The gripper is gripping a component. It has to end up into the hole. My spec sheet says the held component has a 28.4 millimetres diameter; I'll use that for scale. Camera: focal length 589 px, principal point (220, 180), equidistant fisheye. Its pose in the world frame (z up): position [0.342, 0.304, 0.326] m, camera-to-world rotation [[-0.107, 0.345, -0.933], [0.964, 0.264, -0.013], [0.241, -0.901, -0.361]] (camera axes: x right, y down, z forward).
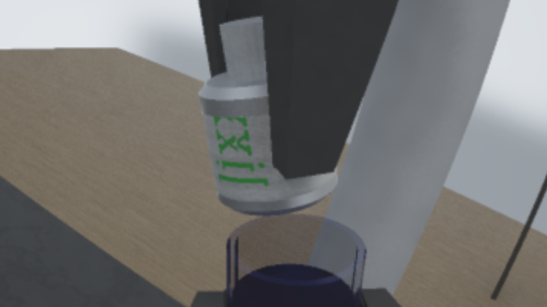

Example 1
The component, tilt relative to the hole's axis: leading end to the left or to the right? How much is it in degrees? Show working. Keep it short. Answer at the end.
Leading end at (278, 193)
30 mm back along its center line: (259, 67)
If it were straight, that would be at (281, 68)
The difference has a component of 22.7 px to the left
At about 4.59 px/mm, that's 22.7 / 4.59 = 4.9 mm
Its tail end leans asin(4.9 / 30) = 9° that way, so its leading end points to the right
So: right, 9°
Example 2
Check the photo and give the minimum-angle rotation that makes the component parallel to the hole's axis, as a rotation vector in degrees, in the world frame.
[-9, 3, 1]
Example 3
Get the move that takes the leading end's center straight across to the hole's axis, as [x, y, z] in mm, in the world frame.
[2.2, 4.7, 1.0]
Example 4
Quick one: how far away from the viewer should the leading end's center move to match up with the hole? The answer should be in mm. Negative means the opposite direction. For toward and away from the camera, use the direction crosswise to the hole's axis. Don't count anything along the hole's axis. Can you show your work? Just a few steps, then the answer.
Leading end at (278, 193), hole at (296, 245)
Gap along the axis ≈ 12.7 mm
Pushed straight in, it lands at (276, 240)
Its miss has a component of 4.3 px away from the viewer
Scale that way ≈ 2.08 px/mm
Offset = 4.3 / 2.08 = 2.1 mm
So: -2.1
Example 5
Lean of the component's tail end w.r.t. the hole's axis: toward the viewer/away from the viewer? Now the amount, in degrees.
away, 3°
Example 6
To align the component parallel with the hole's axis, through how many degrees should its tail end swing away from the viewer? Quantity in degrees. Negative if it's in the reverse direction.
-3
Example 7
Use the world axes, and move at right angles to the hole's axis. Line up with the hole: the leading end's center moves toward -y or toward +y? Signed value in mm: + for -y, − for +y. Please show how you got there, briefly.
Move to the right ≈ 4.9 mm, along [0.02, 0.97, 0.24]
Move away from the viewer ≈ -2.1 mm, along [-1.00, 0.00, 0.07]
y: 4.9 × 0.97 + -2.1 × 0.0 = 4.8 mm
So: -4.8
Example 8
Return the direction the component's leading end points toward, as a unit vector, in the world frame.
[-0.02, 0.40, -0.92]
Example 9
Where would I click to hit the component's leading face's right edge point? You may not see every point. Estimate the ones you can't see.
(329, 187)
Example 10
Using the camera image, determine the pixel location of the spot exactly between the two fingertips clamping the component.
(266, 134)
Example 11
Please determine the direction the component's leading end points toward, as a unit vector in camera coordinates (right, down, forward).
[0.17, 0.92, 0.34]
